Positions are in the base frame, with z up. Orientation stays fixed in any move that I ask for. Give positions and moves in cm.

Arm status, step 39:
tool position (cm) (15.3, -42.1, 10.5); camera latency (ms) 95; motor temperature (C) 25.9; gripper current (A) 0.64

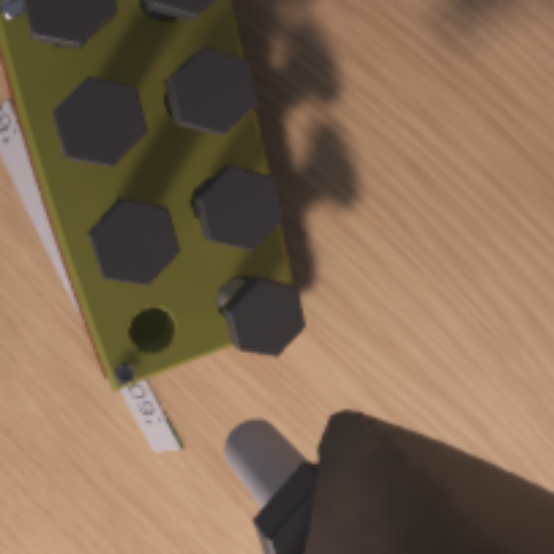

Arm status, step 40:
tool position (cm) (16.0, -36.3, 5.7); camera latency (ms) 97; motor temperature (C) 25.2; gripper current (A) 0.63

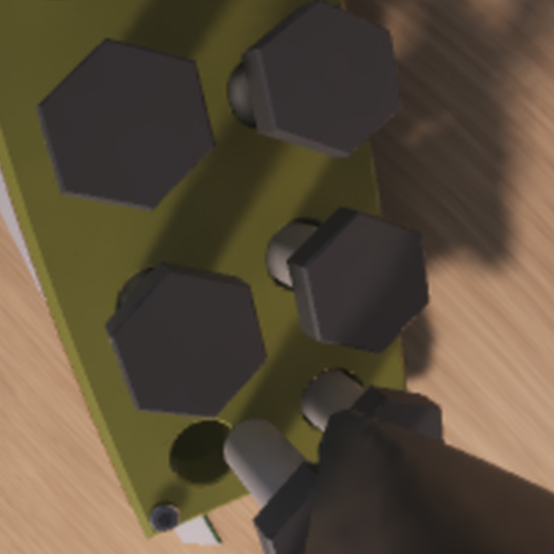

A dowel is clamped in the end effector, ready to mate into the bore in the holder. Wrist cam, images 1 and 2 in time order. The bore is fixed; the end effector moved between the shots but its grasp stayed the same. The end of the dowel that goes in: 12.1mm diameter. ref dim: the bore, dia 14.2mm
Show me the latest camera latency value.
97 ms

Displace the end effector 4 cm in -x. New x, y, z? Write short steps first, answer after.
Now at (16.0, -36.3, 5.7)
Move by (-4.0, 0.0, 0.0)
x: 16.0 - 4.0 = 12.0
y: -36.3 + 0.0 = -36.3
z: 5.7 + 0.0 = 5.7
Answer: (12.0, -36.3, 5.7)

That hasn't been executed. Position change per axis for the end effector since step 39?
(0.7, 5.8, -4.8)
